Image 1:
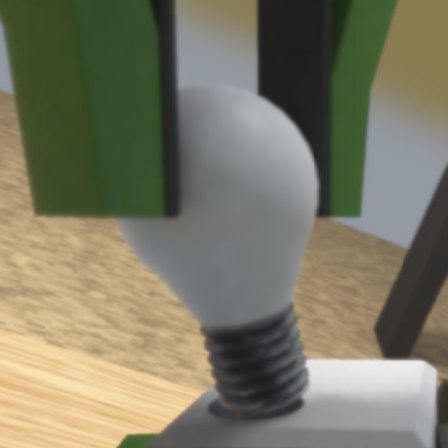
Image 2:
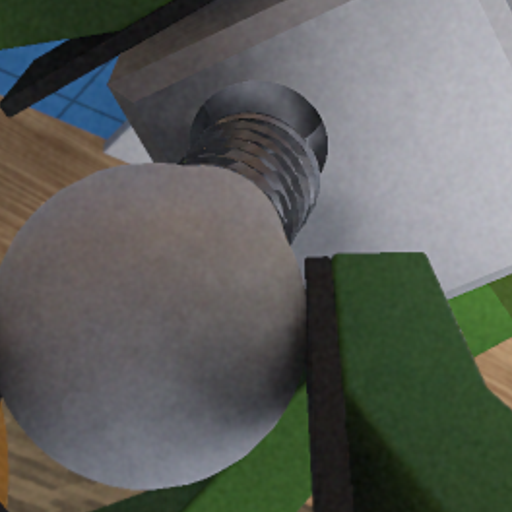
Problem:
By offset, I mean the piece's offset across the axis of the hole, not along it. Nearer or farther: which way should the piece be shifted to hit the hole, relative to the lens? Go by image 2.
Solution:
Nearer

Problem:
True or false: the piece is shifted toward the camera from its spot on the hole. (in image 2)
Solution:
False

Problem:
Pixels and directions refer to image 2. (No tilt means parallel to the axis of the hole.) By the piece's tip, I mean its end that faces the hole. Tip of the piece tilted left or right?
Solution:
Right
